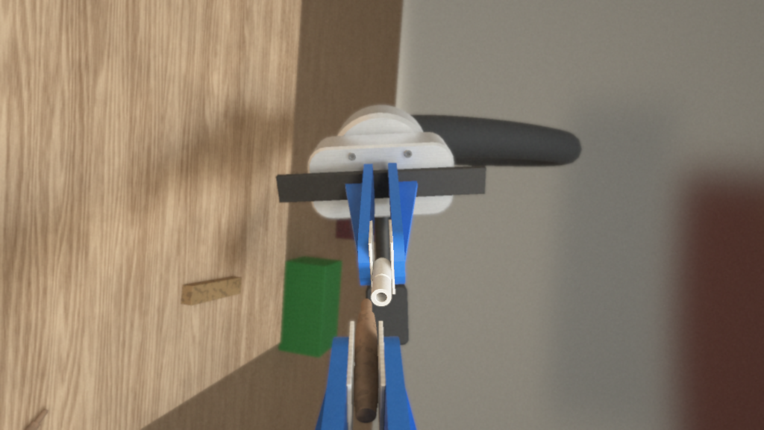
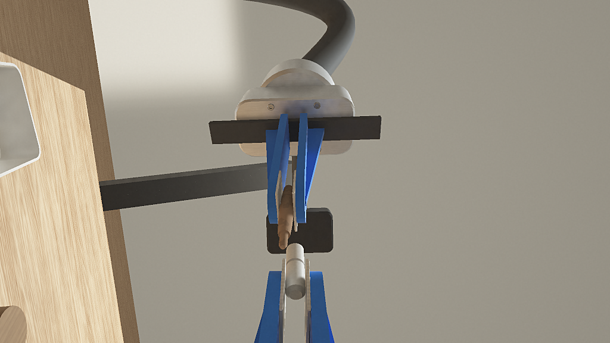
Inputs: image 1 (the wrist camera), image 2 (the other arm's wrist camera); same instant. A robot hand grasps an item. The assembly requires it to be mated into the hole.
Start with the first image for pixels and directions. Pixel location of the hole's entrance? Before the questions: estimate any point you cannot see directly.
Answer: (381,297)

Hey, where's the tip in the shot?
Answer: (366,300)

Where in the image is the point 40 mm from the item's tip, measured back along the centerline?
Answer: (366,396)

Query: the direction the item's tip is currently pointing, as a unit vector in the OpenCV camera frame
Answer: [-0.03, -0.42, 0.91]

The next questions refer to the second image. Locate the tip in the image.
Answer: (282,247)

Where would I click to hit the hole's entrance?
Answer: (294,250)

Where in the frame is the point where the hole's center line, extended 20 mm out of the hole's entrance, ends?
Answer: (294,222)

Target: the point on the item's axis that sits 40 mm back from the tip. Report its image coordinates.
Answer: (288,194)

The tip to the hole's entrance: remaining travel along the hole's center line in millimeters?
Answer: 2 mm

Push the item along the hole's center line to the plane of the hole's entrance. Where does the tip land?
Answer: (282,250)

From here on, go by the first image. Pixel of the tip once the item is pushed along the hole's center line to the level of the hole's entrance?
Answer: (366,297)

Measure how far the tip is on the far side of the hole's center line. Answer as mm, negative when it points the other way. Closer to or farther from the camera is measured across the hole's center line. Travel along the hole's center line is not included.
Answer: 0

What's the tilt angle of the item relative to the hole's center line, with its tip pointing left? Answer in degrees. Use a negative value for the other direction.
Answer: 3

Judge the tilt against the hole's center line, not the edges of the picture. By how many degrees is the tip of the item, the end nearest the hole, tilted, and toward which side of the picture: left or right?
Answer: 3° to the left

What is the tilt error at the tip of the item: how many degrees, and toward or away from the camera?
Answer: 3° toward the camera

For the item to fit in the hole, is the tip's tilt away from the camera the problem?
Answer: No

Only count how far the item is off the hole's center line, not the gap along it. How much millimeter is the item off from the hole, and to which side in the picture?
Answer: 5 mm to the left

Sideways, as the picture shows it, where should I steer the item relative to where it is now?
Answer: Further right

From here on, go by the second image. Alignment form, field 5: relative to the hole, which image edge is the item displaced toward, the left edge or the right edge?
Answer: Left edge
